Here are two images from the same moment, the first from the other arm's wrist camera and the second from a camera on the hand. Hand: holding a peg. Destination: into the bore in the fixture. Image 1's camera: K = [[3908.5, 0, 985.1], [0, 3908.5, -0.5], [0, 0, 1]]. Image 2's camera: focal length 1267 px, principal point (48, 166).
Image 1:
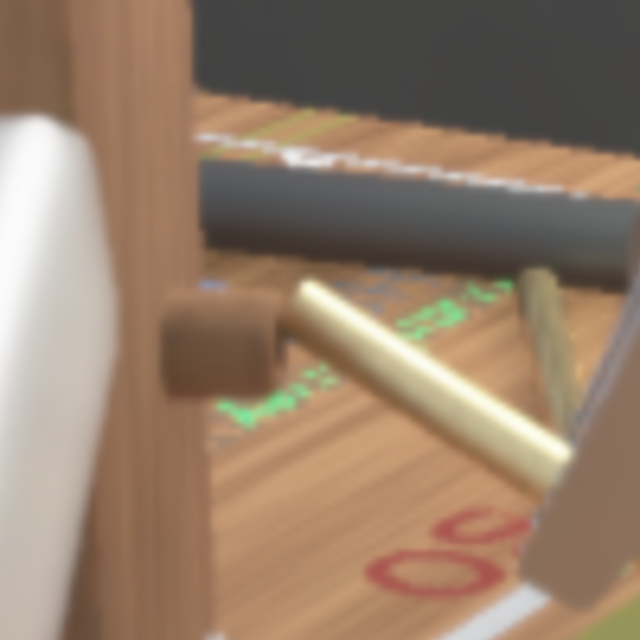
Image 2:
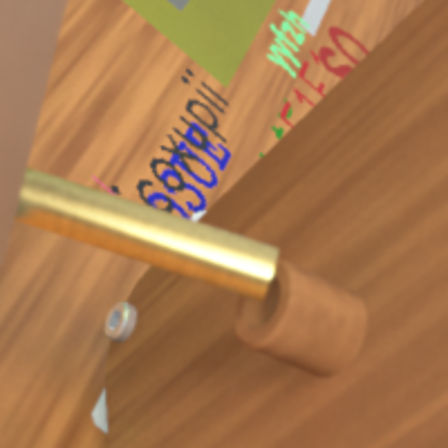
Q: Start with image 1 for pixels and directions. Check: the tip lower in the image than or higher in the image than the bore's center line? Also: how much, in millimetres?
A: higher, 3 mm
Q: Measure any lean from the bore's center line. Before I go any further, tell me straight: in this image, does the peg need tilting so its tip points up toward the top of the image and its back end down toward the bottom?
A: No
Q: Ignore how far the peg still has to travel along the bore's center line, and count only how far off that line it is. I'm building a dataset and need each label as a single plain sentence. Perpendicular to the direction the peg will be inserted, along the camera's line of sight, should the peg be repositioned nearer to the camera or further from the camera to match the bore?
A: It should be repositioned further from the camera.
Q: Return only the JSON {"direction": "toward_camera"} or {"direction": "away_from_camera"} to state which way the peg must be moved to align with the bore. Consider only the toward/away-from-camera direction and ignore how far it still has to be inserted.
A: {"direction": "away_from_camera"}
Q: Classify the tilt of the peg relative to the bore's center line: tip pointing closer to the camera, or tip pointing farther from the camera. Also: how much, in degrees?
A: farther, 14°
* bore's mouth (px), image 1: (280, 345)
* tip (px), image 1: (297, 308)
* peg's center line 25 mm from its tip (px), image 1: (547, 473)
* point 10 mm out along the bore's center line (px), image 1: (404, 346)
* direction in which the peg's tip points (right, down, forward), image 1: [-0.83, -0.50, 0.24]
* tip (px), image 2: (270, 275)
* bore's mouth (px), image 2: (261, 301)
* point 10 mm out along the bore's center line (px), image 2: (174, 264)
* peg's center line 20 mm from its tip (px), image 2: (62, 206)
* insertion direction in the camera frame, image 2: [0.84, 0.38, 0.39]
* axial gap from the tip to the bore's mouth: 2 mm
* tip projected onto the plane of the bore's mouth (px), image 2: (283, 281)
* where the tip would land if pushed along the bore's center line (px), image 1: (278, 308)
